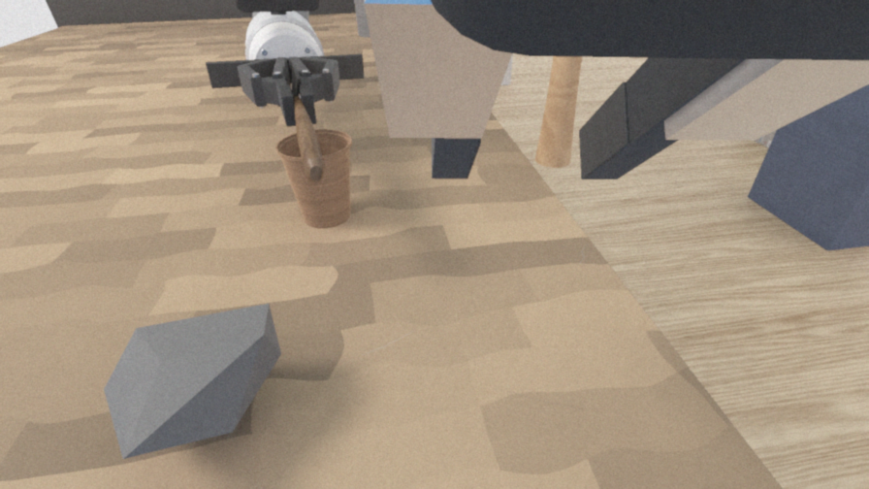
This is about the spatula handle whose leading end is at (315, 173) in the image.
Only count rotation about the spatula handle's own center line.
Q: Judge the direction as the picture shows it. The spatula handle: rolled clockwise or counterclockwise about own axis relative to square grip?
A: clockwise

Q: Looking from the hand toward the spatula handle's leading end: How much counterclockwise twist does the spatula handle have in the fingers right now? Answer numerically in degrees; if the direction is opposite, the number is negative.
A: 11

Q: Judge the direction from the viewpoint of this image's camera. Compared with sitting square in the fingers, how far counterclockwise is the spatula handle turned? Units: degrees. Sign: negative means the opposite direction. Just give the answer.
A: -11

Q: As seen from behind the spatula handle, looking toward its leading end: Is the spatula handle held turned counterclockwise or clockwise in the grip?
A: counterclockwise
